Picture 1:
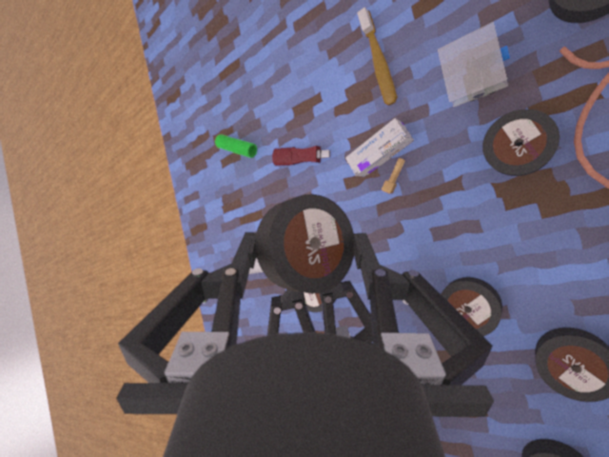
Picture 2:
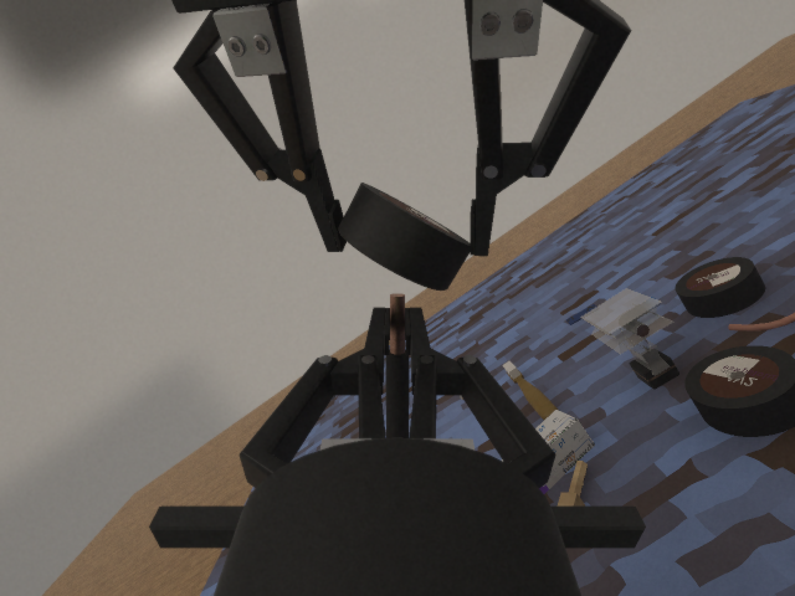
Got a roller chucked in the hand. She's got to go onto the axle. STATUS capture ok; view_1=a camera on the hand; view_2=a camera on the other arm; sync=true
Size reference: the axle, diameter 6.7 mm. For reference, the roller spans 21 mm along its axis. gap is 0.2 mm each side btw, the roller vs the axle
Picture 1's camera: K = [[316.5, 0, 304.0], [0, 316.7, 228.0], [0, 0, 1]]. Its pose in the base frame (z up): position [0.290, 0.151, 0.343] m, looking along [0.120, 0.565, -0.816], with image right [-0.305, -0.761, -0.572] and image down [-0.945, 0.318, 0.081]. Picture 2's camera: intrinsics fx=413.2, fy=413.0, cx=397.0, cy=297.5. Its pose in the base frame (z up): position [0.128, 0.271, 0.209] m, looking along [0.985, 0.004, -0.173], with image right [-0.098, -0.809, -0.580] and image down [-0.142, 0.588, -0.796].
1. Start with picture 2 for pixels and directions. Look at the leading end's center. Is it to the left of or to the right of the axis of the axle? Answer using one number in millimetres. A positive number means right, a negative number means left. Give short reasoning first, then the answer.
Leading end at [393, 258], axle at [397, 295]
Gap along the axis ≈ 16.0 mm
Pushed straight on, it lands at [393, 295]
Its miss has a component of 4.0 px left
Scale that way ≈ 2.29 px/mm
Offset = 4.0 / 2.29 = 1.7 mm
So: -1.7

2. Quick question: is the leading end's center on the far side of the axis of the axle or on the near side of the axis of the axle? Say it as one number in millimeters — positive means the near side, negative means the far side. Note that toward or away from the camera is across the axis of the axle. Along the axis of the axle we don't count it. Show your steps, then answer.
Leading end at [393, 258], axle at [397, 295]
Gap along the axis ≈ 16.0 mm
Pushed straight on, it lands at [393, 295]
Its miss has a component of 0.1 px to the far side
Scale that way ≈ 0.5 px/mm
Offset = 0.1 / 0.5 = 0.2 mm
So: -0.2

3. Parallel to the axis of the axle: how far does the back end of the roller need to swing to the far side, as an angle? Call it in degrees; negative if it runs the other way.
4

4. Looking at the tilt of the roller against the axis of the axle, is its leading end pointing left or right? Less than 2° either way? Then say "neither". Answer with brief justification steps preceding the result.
Leading end at [393, 258]
20 mm back along its center line: [416, 217]
If it were straight, that would be at [393, 210]
The difference has a component of 23.2 px right
At about 2.4 px/mm, that's 23.2 / 2.4 = 9.7 mm
Its back end leans asin(9.7 / 20) = 29° that way, so its leading end points left
So: left
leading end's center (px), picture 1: [296, 244]
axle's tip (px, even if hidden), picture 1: [300, 244]
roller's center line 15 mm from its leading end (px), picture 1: [309, 243]
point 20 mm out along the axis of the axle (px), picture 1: [299, 244]
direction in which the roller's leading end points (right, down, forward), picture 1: [-0.48, 0.08, 0.87]
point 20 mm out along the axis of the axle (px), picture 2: [397, 249]
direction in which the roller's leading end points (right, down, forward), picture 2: [-0.48, 0.84, 0.25]
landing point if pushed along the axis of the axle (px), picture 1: [297, 244]
